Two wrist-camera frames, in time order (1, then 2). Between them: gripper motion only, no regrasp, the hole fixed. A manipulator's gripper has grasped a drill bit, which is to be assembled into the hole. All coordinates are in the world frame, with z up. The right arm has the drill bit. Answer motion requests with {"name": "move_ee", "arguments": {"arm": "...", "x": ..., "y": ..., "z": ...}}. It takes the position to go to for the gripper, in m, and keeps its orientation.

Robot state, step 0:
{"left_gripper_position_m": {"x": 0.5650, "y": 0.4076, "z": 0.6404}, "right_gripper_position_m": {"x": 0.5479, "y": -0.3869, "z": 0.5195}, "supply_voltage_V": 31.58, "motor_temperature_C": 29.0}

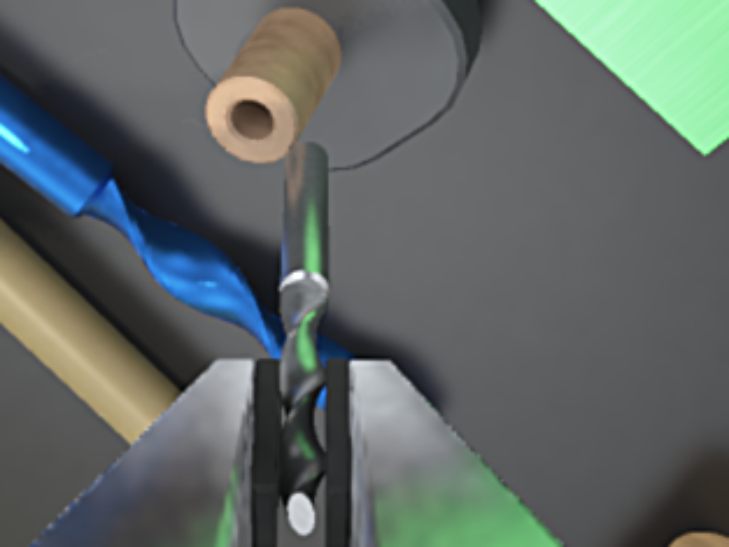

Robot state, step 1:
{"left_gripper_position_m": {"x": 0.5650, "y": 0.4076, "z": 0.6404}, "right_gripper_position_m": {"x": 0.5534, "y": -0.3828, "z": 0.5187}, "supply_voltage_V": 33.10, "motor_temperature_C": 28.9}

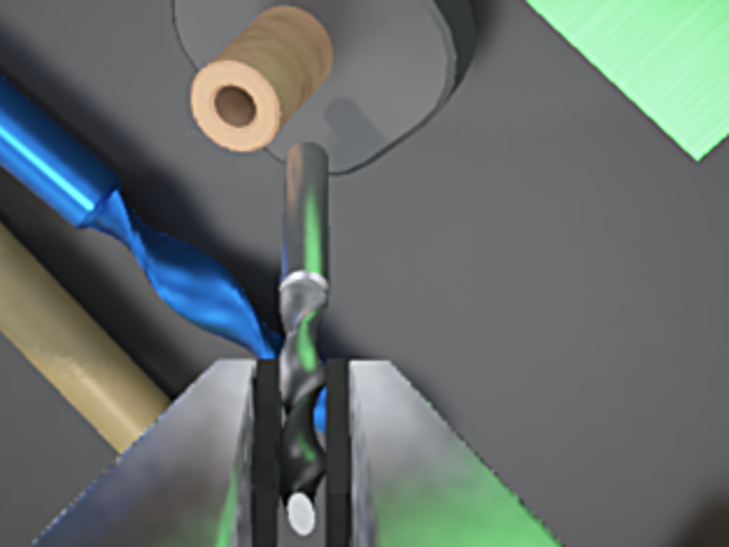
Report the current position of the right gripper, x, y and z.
{"x": 0.5534, "y": -0.3828, "z": 0.5187}
